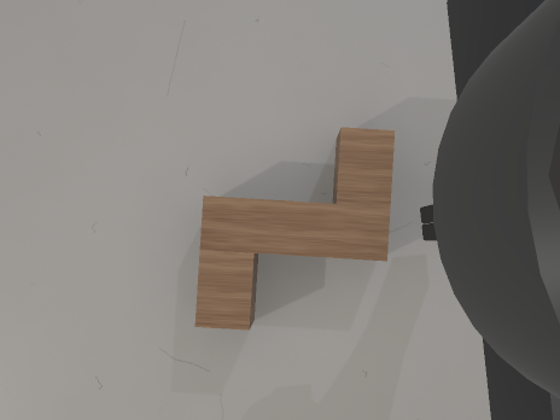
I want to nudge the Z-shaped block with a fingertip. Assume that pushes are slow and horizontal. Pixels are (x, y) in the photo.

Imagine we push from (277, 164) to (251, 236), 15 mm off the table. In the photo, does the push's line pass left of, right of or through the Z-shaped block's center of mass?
Left of it

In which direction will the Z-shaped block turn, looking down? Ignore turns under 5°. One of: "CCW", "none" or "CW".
CCW
